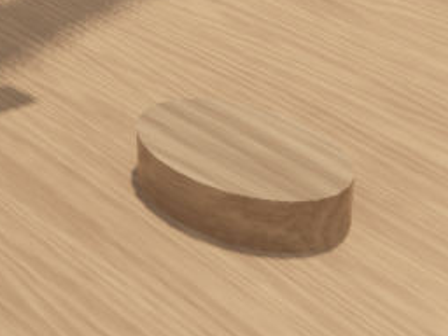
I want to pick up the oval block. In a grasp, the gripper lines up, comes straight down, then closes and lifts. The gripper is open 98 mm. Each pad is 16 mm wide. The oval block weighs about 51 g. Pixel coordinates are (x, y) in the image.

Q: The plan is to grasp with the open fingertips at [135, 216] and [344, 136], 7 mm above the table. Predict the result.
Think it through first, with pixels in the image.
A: Way in: clear.
The fingers overlap it by 12 mm from their tips.
Width at the pads: 58 mm
Once gripped, the pads press on it head-on.
Weight: about 51 g
Center of mass: [241, 170], 0 mm horizontally from the middle of where it's gripped
The pads can hold that.
Answer: It's held firmly, and lifts cleanly.
